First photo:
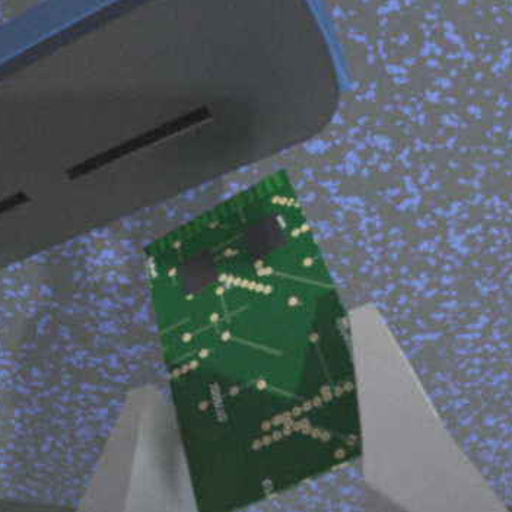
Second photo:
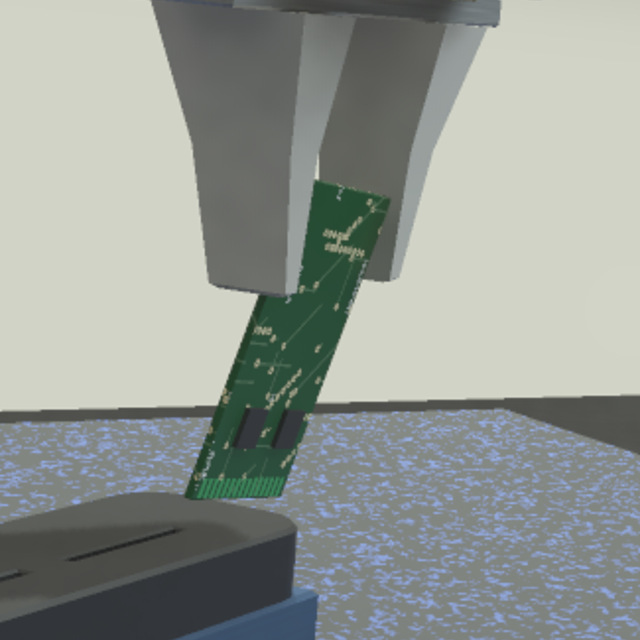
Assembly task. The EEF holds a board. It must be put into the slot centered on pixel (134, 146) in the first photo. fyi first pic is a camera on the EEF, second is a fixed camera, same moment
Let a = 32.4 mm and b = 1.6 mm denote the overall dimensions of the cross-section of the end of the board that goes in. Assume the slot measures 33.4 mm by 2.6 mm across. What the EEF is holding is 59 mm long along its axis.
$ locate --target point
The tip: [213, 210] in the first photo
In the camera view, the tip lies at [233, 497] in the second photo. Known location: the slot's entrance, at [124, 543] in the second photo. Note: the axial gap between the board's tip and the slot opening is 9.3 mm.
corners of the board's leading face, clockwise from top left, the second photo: [183, 496], [273, 494], [280, 497], [190, 500]
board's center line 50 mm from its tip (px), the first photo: [281, 435]
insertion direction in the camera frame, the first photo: [0.00, -0.58, 0.82]
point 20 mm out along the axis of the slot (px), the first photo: [120, 206]
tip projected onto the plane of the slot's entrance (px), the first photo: [214, 182]

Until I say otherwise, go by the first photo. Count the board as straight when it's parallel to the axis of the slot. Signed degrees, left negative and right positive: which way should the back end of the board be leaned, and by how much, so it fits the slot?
-15°

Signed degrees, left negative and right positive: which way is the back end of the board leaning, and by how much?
+15°

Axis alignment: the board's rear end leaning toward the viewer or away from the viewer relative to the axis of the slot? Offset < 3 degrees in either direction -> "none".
away

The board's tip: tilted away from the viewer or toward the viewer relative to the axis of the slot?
toward

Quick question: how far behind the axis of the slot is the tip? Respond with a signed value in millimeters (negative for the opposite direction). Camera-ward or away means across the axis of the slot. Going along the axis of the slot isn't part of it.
6.0

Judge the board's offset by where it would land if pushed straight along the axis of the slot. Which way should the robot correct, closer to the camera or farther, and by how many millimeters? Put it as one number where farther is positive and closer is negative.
-6.0 mm

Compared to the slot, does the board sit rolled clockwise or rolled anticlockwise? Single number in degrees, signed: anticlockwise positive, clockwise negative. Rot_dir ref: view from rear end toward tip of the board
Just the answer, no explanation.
2
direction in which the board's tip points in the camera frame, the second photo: [-0.36, 0.93, 0.07]
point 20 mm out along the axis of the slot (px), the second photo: [133, 431]
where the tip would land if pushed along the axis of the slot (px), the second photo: [229, 548]
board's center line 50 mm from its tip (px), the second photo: [332, 233]

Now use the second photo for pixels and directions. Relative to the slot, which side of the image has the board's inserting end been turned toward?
Left
